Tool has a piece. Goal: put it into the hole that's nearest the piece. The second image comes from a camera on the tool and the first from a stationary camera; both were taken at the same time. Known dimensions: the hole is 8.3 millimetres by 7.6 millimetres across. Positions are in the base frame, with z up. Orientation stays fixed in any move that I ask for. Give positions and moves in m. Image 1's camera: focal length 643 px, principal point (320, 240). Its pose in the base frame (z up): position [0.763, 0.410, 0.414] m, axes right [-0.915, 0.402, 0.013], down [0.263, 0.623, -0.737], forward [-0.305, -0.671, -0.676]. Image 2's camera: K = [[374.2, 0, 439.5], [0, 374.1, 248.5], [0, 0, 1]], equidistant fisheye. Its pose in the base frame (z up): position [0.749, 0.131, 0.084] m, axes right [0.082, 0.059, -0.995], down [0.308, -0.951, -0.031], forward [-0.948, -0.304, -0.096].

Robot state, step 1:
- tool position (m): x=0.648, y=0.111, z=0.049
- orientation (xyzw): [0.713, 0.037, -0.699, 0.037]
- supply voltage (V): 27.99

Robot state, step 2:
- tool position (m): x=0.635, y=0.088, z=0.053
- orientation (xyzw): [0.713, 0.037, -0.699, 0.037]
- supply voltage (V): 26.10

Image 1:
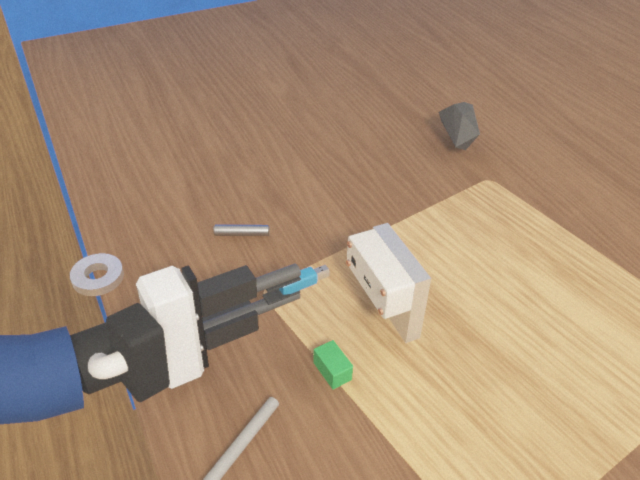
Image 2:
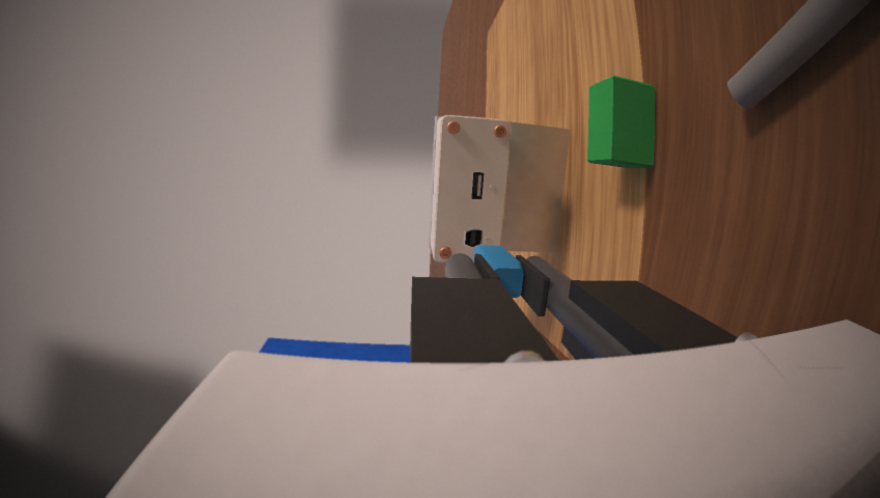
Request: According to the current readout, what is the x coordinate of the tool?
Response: 0.635
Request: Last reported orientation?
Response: [0.713, 0.037, -0.699, 0.037]
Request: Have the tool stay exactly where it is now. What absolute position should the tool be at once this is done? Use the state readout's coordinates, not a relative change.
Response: x=0.635, y=0.088, z=0.053
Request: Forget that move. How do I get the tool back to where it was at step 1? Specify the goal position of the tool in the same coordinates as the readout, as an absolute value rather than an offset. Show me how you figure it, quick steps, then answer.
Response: Now at x=0.635, y=0.088, z=0.053
Move by x=0.013, y=0.023, z=-0.004
x: 0.635 + 0.013 = 0.648
y: 0.088 + 0.023 = 0.111
z: 0.053 - 0.004 = 0.049
Answer: x=0.648, y=0.111, z=0.049
